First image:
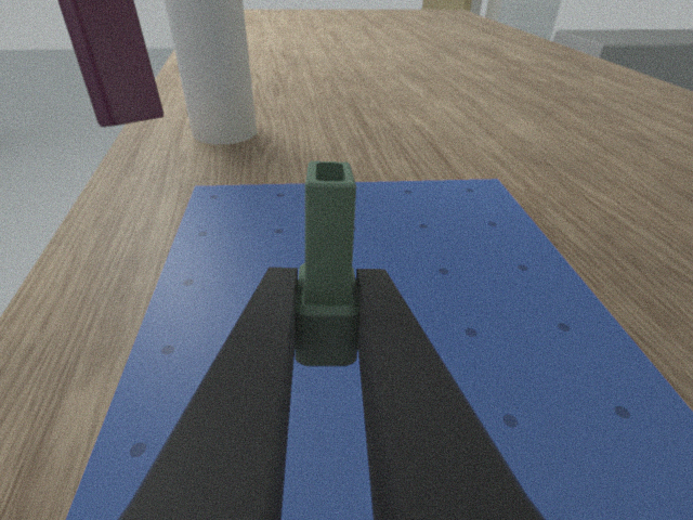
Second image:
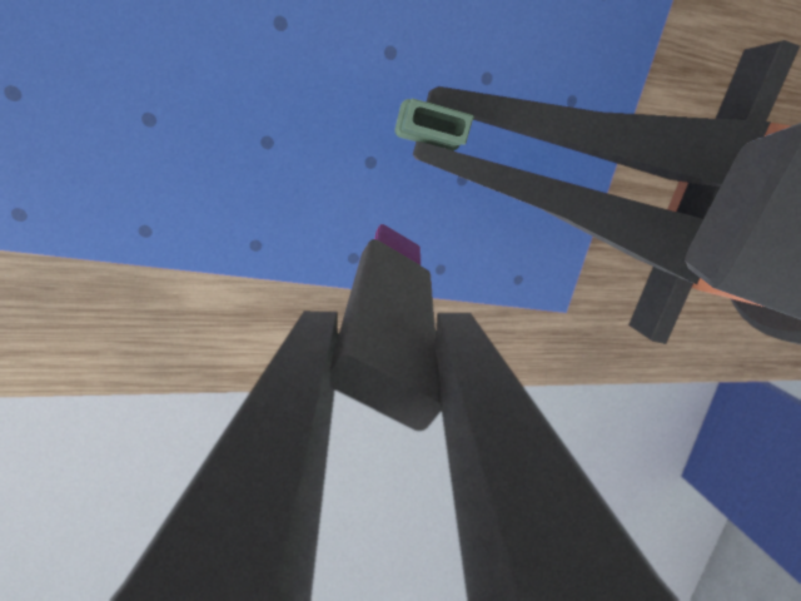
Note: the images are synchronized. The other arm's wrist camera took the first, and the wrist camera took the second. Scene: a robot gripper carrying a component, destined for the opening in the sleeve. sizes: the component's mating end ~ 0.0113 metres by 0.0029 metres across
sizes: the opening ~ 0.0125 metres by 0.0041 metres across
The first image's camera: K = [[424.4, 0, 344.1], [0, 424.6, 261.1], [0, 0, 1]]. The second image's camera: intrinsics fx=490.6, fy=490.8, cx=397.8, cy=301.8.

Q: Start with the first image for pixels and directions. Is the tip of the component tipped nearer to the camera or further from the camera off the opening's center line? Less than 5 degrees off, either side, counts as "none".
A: none
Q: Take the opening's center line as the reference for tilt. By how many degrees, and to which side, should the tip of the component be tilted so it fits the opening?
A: 8.3° to the left
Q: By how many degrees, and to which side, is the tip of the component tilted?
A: 8.3° to the right
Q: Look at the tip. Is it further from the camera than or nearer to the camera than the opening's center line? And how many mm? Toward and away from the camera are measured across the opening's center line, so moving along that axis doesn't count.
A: further, 8.1 mm
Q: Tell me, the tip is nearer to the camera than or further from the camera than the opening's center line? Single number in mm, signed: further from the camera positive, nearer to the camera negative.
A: +8.1
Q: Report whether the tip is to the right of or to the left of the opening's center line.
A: left
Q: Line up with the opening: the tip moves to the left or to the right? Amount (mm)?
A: right, 26.9 mm
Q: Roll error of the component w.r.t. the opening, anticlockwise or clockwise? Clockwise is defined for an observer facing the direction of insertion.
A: clockwise
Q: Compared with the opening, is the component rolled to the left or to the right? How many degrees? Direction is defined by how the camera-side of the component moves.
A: left, 16.9 degrees
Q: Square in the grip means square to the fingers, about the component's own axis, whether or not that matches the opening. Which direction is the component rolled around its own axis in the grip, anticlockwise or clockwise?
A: clockwise
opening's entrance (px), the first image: (330, 171)
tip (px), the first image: (134, 122)
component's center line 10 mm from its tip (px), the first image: (111, 43)
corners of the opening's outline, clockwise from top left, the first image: (316, 162), (342, 162), (346, 181), (315, 181)
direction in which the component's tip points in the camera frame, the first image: [0.11, 0.91, 0.39]
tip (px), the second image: (398, 239)
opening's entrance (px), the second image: (439, 121)
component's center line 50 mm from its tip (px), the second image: (388, 348)
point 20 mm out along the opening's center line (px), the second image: (451, 116)
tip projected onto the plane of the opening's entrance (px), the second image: (397, 235)
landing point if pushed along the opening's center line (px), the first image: (140, 161)
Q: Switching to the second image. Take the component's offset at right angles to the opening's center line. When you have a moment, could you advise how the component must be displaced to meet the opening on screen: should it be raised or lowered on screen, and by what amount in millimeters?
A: Raised, 26.4 mm
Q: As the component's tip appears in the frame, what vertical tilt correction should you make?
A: Tip tilted down
